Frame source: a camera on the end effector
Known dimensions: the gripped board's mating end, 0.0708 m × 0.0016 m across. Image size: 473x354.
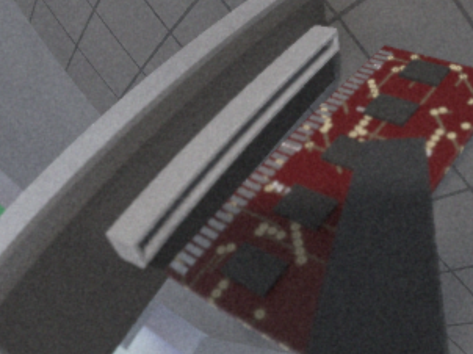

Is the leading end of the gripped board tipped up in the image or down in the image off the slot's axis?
Up
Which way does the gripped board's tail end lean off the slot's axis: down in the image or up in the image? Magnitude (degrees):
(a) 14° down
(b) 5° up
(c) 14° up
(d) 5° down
d
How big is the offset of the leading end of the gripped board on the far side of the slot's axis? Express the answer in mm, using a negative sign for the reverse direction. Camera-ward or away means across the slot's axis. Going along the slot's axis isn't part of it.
-3
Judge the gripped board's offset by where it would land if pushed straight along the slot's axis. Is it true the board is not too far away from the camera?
Yes
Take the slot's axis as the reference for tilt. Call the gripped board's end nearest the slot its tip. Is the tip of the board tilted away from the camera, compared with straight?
Yes
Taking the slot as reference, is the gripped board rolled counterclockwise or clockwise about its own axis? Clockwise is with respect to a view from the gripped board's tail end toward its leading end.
Counterclockwise
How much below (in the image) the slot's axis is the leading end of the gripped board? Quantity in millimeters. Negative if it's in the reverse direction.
1
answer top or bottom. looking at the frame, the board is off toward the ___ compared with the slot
bottom
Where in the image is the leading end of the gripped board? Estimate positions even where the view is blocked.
(289, 139)
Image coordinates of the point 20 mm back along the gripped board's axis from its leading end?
(375, 170)
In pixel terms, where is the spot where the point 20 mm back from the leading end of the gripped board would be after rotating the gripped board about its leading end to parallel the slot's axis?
(381, 160)
